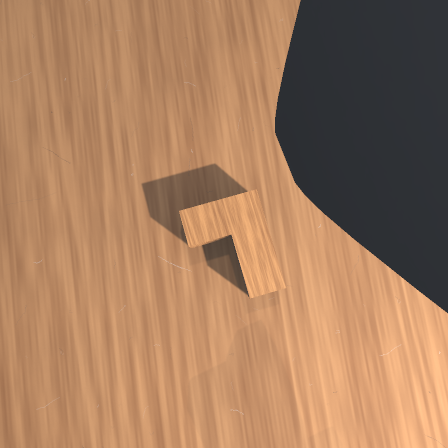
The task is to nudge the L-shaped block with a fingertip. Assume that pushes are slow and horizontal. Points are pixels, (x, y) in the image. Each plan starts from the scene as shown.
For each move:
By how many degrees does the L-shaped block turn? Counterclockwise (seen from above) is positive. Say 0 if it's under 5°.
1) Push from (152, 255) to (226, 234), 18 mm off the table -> -7
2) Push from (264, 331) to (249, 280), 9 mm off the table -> 0
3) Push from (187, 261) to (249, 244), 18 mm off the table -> 19
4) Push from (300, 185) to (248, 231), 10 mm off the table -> 0
